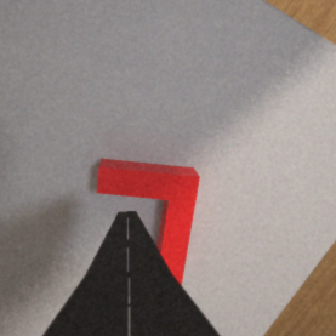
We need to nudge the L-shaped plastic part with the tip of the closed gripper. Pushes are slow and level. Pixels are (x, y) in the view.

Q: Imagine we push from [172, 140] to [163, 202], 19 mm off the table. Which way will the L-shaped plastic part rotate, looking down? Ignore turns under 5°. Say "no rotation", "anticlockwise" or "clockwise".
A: no rotation
